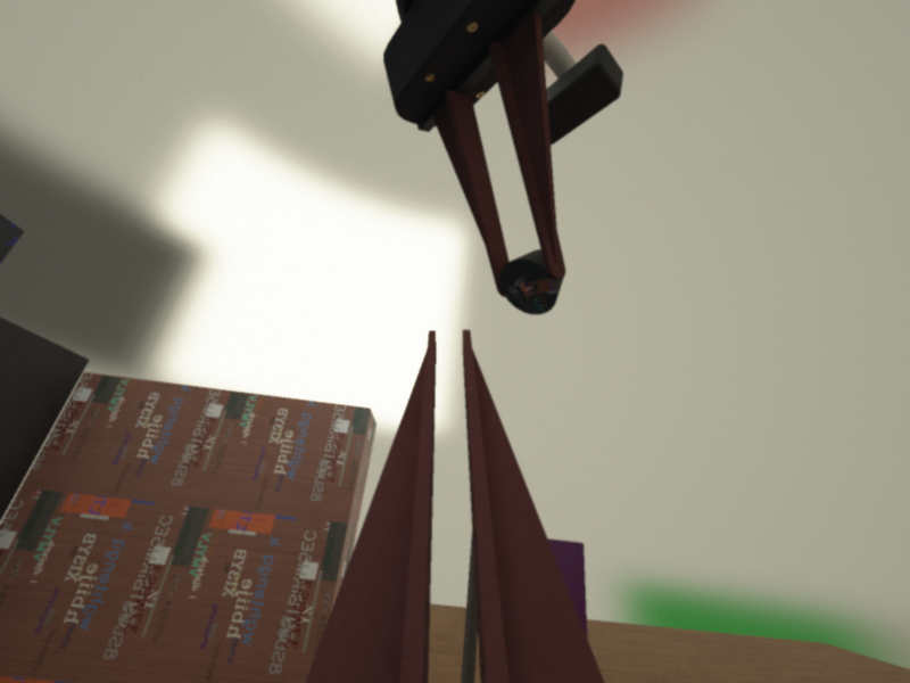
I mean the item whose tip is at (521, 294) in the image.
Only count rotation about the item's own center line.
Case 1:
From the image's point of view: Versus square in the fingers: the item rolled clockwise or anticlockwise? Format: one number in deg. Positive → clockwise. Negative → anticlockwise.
8

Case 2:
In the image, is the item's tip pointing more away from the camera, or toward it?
toward

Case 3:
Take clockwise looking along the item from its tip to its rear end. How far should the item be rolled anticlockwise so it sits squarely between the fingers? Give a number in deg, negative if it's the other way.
8
